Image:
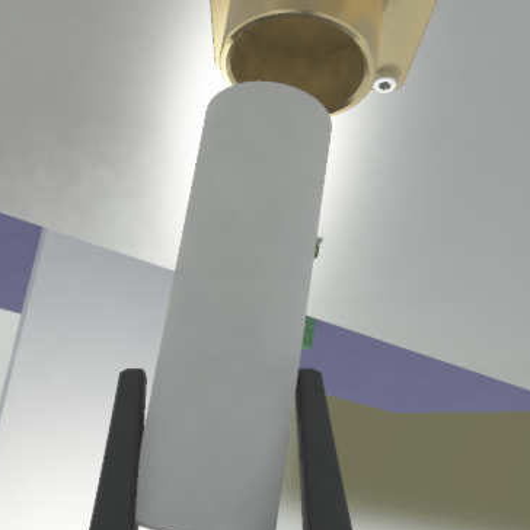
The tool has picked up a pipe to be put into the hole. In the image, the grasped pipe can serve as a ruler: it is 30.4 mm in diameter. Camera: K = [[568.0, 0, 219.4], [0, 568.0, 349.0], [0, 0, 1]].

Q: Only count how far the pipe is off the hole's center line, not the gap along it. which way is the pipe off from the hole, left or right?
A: left
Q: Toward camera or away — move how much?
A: 4 mm toward the camera.
